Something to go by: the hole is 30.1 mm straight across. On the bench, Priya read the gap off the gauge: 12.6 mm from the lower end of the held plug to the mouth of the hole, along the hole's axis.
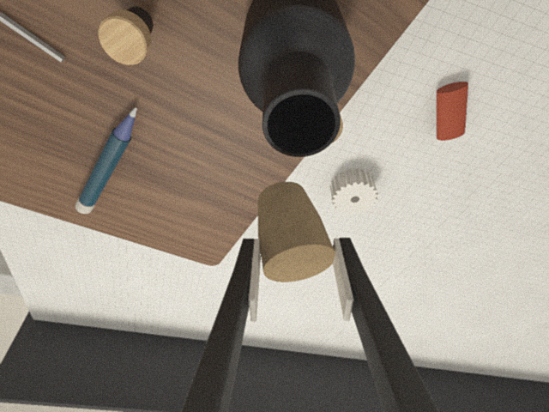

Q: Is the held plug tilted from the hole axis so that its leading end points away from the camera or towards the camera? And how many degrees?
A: 8° towards
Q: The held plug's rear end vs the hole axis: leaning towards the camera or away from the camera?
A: Away
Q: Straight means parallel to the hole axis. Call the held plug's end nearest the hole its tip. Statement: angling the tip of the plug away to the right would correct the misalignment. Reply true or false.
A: true
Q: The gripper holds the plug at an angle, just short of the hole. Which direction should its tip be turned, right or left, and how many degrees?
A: Right, 11 degrees
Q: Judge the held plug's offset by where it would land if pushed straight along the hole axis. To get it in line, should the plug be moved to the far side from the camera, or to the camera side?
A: To the camera side, 31 mm.
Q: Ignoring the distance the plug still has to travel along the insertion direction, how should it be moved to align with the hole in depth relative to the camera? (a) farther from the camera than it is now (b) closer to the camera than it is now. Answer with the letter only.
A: b
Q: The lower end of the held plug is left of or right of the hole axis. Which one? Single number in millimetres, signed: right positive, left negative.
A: -10
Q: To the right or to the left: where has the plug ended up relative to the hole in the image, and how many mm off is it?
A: To the left, 10 mm
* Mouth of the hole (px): (301, 126)
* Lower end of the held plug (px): (281, 197)
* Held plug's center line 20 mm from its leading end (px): (290, 231)
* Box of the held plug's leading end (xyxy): [258, 181, 304, 212]
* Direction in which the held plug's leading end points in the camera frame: [-0.20, -0.79, 0.58]
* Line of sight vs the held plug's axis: 52°
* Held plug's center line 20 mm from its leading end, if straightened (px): (281, 229)
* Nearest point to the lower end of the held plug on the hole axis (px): (302, 143)
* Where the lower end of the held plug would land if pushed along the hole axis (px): (281, 180)
